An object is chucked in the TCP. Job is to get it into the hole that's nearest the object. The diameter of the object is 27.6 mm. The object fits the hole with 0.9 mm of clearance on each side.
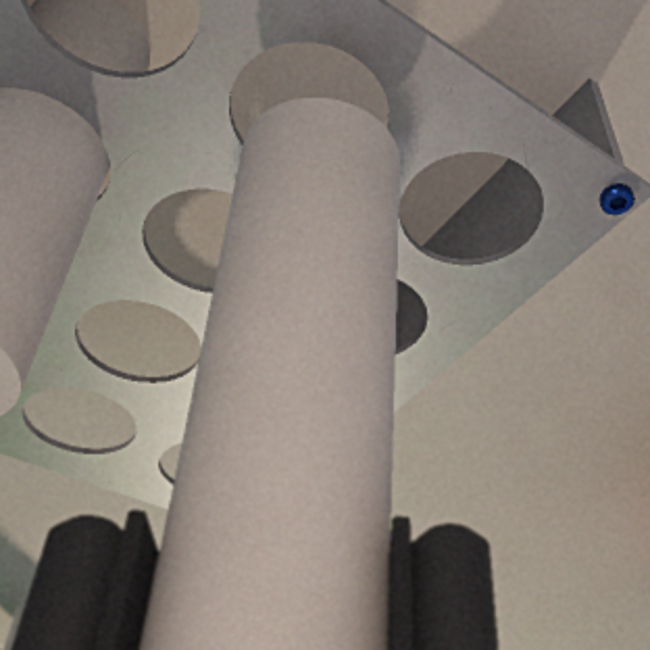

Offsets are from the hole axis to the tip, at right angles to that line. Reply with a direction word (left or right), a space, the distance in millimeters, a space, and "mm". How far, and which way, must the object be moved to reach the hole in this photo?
left 3.1 mm

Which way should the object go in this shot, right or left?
It should go left.

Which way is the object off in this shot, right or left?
It's off to the right.

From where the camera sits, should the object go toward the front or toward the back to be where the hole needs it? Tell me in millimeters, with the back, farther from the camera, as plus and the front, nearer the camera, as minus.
-1.0 mm

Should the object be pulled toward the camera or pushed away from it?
pulled

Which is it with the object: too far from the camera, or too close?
Too far from the camera, 1.0 mm.

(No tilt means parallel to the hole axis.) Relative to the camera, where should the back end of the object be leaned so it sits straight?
Toward the camera

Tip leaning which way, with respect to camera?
Toward the camera.

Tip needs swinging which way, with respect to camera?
Away from the camera.
